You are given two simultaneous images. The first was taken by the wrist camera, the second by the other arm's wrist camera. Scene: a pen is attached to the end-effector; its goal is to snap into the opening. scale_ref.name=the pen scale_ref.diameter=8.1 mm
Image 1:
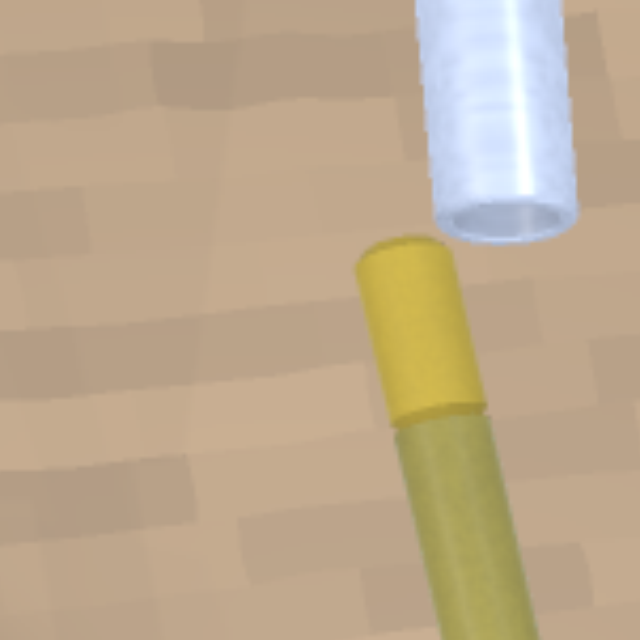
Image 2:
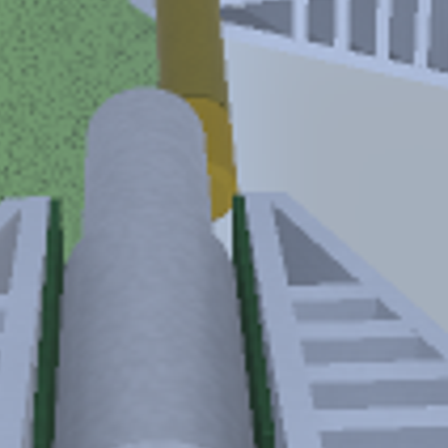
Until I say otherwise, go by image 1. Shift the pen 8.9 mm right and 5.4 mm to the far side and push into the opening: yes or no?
No. Swing the pen's rear end 8 deg left, pivoting on its leading end. Then make that move, and push it straight in.
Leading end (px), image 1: [400, 249]
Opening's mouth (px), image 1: [507, 223]
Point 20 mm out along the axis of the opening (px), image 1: [528, 468]
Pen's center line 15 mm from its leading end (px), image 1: [444, 438]
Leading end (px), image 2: [201, 199]
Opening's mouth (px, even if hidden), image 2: [145, 140]
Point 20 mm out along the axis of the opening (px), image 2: [143, 59]
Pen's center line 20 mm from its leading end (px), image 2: [193, 95]
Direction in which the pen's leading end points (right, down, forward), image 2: [0.09, 0.65, -0.76]
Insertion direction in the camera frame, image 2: [0.10, 0.53, -0.84]
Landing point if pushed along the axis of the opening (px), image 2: [202, 214]
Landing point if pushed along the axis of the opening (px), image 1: [396, 206]
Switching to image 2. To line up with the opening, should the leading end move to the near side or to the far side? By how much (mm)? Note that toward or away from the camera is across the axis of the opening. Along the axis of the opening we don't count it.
Near side, 8.9 mm
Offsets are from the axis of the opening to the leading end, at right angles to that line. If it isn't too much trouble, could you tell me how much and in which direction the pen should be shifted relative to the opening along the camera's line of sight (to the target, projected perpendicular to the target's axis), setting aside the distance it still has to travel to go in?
8.9 mm toward the camera
